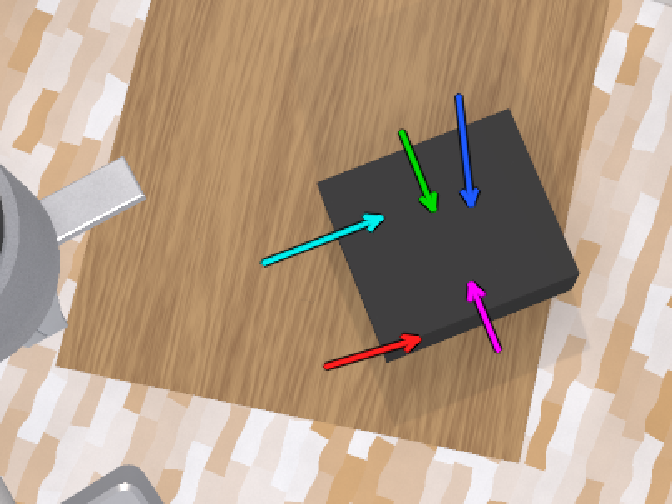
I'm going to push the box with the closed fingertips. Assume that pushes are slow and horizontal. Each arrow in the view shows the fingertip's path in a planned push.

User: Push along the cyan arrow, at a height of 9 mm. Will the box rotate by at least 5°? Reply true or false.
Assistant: true
